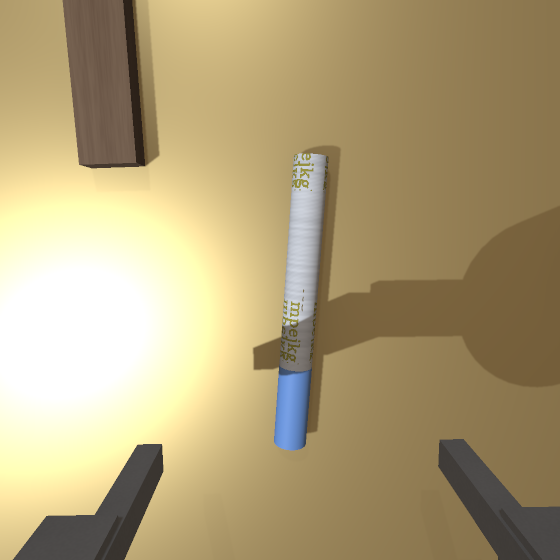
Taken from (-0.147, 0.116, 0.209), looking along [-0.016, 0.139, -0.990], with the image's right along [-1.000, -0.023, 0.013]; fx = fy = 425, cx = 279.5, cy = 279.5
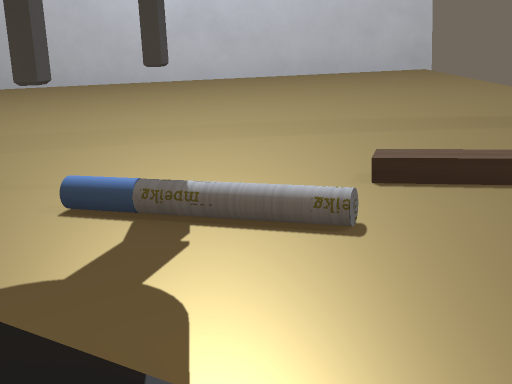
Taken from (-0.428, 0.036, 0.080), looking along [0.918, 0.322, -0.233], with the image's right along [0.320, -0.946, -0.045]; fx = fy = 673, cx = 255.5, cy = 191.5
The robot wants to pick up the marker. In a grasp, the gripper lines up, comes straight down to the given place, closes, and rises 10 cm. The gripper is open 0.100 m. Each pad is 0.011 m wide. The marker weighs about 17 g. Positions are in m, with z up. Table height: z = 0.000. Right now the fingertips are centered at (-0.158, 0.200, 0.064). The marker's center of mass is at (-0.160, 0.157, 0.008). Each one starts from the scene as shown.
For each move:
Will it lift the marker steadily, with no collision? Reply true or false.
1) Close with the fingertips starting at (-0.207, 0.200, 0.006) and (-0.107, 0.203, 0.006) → true
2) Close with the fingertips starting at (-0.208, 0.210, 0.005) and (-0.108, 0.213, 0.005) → true
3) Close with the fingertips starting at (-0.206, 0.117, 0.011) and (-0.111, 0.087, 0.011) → false
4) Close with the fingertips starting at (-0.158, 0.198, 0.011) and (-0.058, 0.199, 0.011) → false
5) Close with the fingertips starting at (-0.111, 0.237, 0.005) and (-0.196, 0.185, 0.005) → true
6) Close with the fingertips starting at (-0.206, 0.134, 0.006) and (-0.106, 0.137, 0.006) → true
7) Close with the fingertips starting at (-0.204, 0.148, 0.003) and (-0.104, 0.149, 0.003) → true
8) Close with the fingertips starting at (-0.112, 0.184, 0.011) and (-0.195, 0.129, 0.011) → false
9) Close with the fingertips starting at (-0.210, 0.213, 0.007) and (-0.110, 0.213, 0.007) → true
